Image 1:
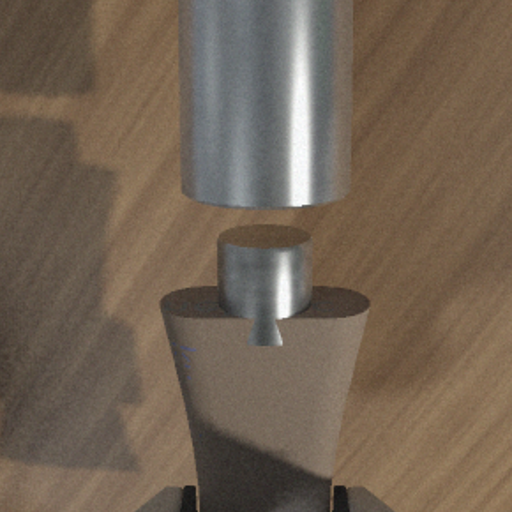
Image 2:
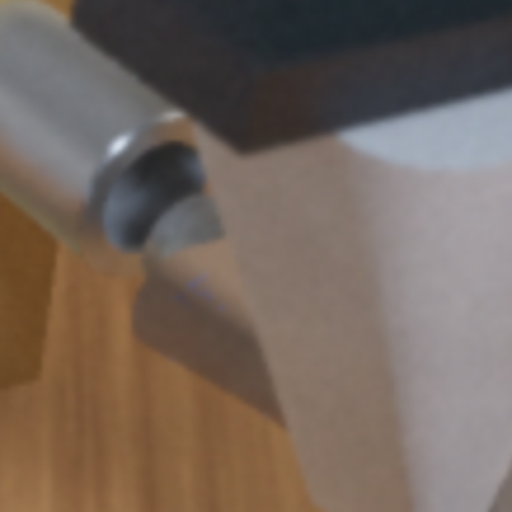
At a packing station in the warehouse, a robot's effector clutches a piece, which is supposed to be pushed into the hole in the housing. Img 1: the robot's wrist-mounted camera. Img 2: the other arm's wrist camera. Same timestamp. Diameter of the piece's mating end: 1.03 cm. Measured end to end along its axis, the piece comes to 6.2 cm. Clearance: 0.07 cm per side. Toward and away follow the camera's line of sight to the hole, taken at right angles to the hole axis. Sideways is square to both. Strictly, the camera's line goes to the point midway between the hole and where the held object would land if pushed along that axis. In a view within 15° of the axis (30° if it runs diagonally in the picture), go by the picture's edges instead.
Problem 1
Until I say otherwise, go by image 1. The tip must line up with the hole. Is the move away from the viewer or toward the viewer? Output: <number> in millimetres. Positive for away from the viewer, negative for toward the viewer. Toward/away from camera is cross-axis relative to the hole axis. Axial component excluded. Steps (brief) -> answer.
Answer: Image 1: tip at [264, 235], hole at [265, 191]
Image 2: tip at [185, 242], hole at [155, 198]
Let g be the gap along the axis, d the offset away from image 1's camera, and s the offset to the right in image 1
s ≈ -0.1 mm
In image 1 it looks 4.6 mm out along the axis: 0.98 g - 0.2 d = 4.6
In image 2 it looks 1.5 mm across the axis (down is positive): 0.77 d - 0.64 s = 1.5
Solving: g = 5.1 mm, d = 1.9 mm
=> -1.9
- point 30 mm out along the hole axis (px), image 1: [265, 445]
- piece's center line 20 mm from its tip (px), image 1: [264, 402]
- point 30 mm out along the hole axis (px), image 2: [367, 362]
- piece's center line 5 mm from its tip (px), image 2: [218, 268]
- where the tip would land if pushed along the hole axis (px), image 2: [152, 216]
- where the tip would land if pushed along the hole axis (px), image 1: [264, 188]
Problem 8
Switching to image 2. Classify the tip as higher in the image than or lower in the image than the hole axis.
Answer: lower
